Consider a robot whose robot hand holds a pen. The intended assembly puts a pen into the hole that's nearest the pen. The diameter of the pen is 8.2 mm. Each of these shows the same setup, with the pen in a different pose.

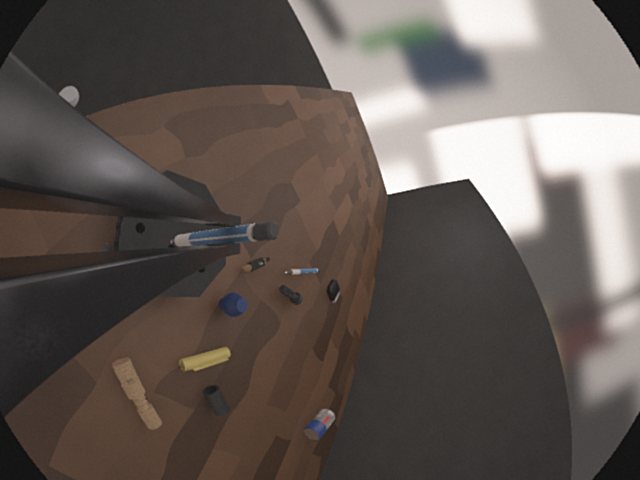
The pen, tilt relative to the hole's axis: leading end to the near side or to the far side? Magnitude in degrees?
Far side, 2 degrees

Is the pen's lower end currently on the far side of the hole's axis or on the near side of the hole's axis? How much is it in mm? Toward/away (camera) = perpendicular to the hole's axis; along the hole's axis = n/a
Near side, 5.1 mm

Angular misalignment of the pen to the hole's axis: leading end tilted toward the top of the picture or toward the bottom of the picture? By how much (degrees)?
Up, 6 degrees
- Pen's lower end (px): (171, 241)
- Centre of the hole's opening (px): (172, 249)
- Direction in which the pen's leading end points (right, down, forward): [-0.88, 0.05, 0.47]

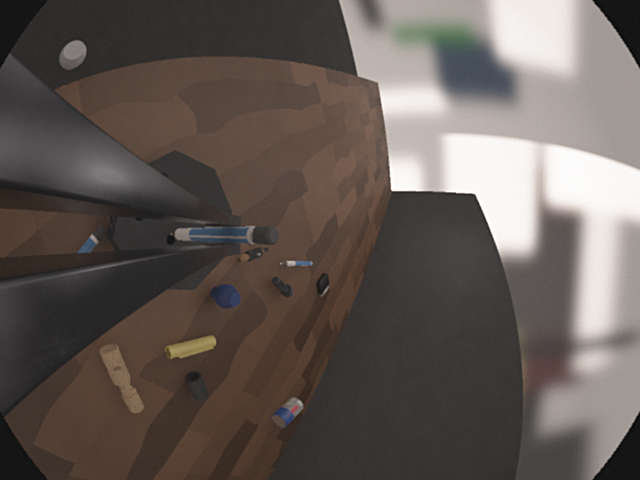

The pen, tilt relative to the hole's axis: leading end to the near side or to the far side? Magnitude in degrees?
Far side, 3 degrees

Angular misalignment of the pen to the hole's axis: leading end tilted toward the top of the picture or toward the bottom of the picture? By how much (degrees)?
Down, 2 degrees
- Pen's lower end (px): (171, 234)
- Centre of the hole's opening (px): (171, 239)
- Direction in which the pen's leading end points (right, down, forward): [-0.88, -0.02, 0.47]
